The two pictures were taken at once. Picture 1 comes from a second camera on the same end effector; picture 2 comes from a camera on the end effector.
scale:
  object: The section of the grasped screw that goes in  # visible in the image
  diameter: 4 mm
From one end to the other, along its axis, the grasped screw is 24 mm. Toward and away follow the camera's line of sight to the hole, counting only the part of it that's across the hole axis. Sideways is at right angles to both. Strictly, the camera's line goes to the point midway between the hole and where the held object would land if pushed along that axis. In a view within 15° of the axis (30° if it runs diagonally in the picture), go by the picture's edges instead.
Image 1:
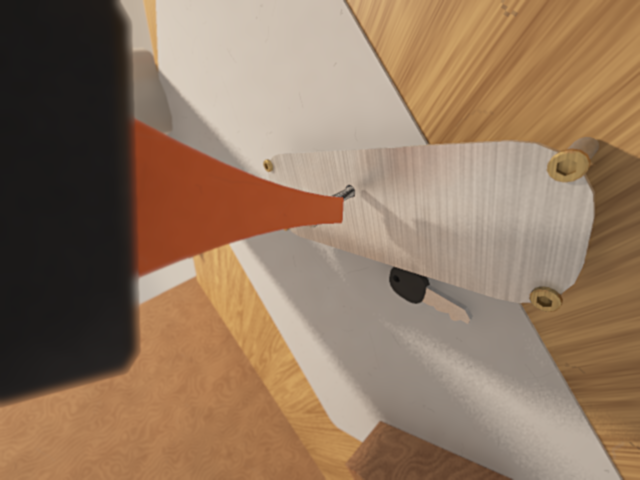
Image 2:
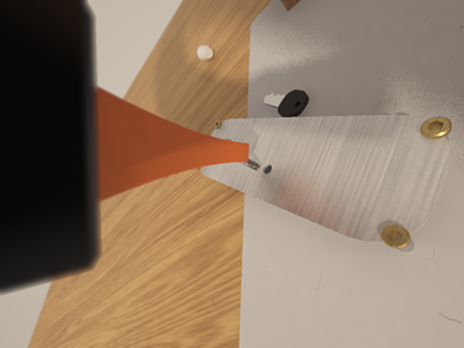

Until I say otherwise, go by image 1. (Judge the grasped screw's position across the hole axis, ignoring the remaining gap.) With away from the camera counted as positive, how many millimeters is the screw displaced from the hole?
-4.2 mm
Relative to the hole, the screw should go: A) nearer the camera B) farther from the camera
B
